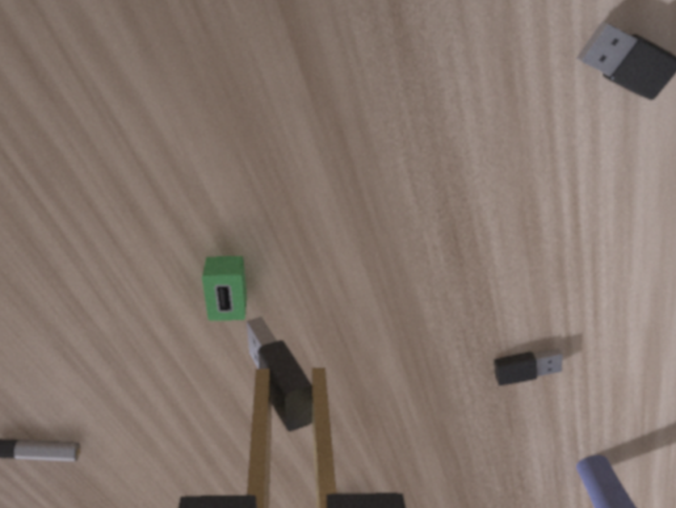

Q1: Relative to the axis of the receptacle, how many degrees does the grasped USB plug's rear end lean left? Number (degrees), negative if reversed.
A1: -23

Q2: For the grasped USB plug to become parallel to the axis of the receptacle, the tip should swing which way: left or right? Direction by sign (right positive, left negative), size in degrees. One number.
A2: 23

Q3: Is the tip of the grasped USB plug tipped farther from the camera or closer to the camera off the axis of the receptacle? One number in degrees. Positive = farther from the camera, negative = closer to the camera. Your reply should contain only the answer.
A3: 5

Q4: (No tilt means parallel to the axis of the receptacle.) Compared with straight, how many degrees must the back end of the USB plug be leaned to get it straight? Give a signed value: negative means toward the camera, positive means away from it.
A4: +5°

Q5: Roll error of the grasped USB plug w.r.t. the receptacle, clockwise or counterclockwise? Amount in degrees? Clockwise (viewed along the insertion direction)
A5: 0°

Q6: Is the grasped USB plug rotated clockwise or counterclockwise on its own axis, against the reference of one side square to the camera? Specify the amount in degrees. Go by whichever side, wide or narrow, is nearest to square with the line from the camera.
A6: 20° clockwise

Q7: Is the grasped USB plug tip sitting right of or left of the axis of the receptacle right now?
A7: right

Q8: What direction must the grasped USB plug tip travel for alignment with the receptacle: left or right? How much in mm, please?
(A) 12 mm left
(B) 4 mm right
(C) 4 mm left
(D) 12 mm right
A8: A

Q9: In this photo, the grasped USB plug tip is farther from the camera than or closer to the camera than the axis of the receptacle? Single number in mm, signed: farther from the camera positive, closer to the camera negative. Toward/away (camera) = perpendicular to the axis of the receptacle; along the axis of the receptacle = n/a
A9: -39

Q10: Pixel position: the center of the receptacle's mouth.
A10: (224, 298)

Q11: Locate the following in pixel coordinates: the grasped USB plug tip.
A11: (255, 334)

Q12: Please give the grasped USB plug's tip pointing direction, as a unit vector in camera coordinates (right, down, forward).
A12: [-0.39, -0.55, 0.74]

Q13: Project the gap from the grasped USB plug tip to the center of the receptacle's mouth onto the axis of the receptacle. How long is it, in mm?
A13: 66 mm

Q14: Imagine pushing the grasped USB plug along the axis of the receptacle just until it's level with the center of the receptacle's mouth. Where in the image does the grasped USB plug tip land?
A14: (263, 218)

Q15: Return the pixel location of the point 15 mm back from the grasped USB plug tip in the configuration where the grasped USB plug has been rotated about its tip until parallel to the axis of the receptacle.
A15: (252, 373)

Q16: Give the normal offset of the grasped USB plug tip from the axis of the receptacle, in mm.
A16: 41
